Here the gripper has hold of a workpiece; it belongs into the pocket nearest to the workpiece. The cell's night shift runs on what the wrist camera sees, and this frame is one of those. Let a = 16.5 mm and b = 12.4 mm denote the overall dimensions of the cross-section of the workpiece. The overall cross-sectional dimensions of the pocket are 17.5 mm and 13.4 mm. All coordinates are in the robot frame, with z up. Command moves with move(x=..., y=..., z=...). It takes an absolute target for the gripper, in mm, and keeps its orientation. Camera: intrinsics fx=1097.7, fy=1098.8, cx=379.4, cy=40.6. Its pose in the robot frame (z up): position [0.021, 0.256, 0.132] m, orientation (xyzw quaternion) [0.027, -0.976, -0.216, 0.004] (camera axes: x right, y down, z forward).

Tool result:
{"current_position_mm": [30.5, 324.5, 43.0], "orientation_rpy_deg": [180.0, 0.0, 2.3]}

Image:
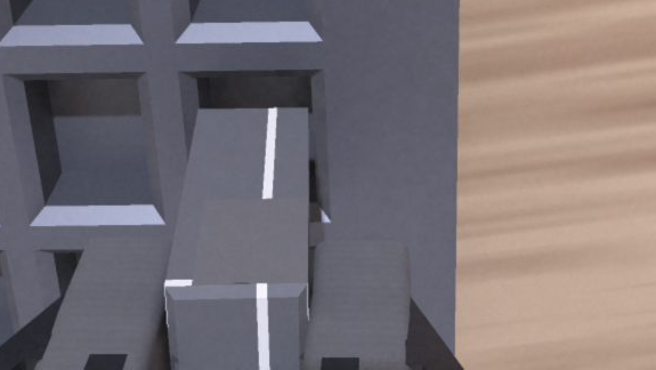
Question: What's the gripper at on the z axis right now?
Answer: 43.0
